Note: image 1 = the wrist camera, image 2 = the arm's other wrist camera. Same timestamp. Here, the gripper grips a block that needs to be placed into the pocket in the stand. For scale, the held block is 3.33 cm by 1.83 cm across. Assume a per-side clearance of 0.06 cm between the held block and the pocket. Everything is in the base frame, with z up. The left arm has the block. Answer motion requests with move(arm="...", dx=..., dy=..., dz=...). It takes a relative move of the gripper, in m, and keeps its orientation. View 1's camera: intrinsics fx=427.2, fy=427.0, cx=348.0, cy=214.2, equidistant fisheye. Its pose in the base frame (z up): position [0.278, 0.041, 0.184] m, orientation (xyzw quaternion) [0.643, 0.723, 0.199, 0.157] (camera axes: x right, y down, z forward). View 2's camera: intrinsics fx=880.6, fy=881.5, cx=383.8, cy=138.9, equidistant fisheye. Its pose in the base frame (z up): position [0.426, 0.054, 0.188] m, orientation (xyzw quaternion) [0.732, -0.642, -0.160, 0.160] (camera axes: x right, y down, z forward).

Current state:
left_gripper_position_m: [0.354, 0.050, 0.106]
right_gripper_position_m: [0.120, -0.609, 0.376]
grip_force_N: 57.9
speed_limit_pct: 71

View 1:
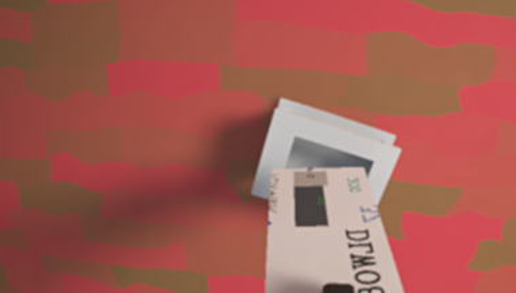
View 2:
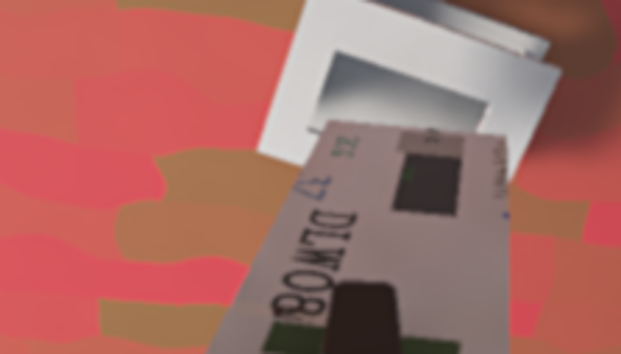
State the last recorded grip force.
57.9 N
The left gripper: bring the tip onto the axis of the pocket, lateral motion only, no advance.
move(arm="left", dx=0.001, dy=0.003, dz=0.000)
